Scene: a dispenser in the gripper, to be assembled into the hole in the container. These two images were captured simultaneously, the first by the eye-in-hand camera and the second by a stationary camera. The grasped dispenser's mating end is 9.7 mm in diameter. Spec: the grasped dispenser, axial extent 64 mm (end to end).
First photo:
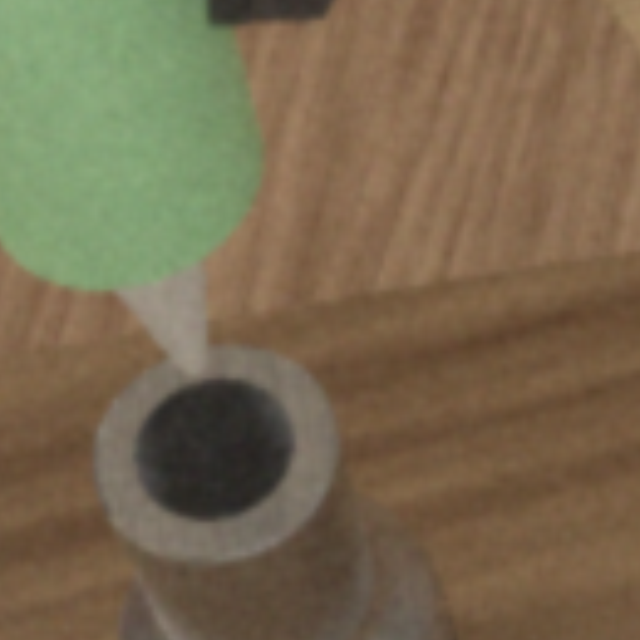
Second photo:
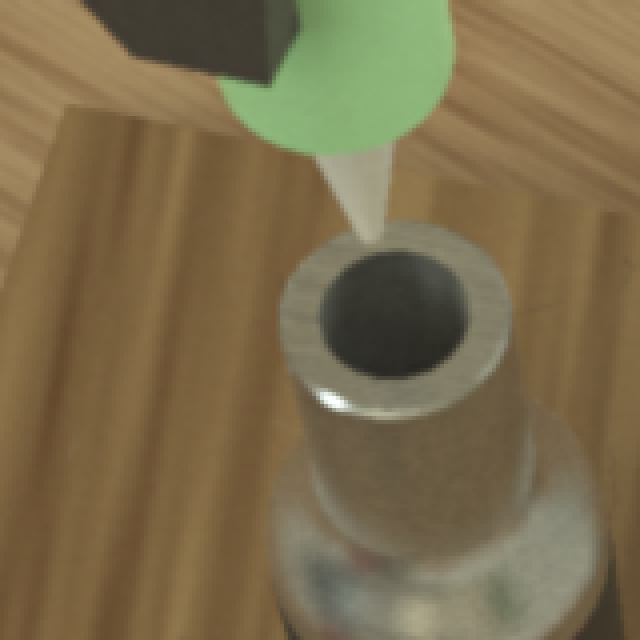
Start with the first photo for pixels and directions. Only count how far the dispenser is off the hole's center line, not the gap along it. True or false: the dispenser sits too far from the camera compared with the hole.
True
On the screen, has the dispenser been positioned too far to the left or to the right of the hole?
It has been positioned too far to the right.
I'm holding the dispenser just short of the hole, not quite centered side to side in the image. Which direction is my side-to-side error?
Rightward.
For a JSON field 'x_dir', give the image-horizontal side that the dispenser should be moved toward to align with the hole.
left
